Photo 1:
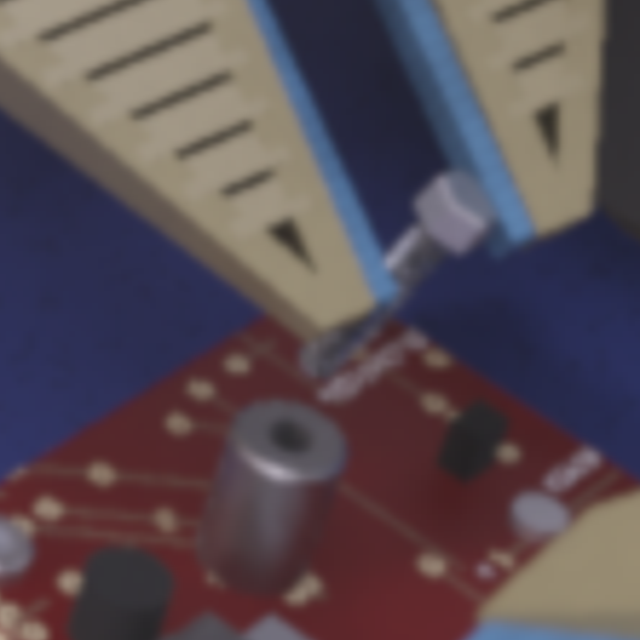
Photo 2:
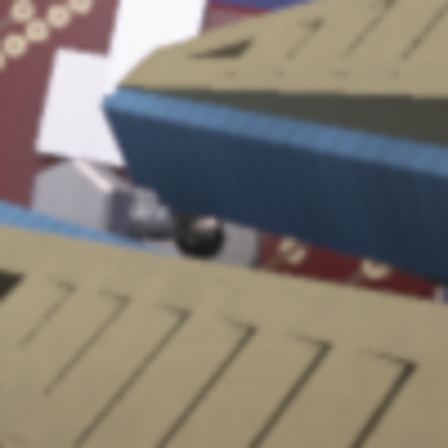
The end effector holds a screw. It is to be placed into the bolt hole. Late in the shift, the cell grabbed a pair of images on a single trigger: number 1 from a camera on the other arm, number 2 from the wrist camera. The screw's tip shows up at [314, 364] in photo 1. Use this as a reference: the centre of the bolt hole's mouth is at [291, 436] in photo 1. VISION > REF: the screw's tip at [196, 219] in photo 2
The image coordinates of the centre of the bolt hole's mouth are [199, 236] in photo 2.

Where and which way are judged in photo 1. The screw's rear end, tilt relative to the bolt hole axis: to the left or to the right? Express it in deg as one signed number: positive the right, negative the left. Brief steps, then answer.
Tip at [314, 364]
10 mm back along its center line: [398, 275]
If it were straight, that would be at [351, 255]
The difference has a component of 51.4 px to the right
At about 14.6 px/mm, that's 51.4 / 14.6 = 3.5 mm
Its rear end leans asin(3.5 / 10) = 20° that way, so its tip points to the left
Final answer: 20
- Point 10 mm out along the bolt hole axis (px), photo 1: [326, 331]
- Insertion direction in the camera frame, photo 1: [-0.21, 0.73, 0.65]
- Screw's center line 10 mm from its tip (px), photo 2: [133, 214]
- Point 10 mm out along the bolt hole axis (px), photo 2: [194, 211]
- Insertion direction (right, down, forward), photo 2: [0.15, 0.33, 0.93]
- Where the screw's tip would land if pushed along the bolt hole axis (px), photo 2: [199, 236]
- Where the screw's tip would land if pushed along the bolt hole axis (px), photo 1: [291, 436]
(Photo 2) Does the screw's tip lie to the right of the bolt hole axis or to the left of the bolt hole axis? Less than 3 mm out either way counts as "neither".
neither
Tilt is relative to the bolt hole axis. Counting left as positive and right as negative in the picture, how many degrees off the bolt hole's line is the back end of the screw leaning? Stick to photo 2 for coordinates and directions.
19°
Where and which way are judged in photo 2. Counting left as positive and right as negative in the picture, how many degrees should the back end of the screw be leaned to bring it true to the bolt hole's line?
-19°
